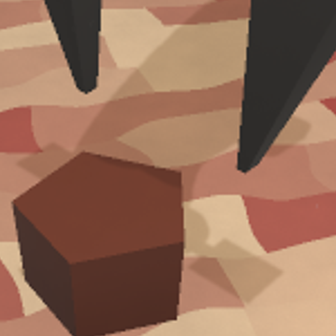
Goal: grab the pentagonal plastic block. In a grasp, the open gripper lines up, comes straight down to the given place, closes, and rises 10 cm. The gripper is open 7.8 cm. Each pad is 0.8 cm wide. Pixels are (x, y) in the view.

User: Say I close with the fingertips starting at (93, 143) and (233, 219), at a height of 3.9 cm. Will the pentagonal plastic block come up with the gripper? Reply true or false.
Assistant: false
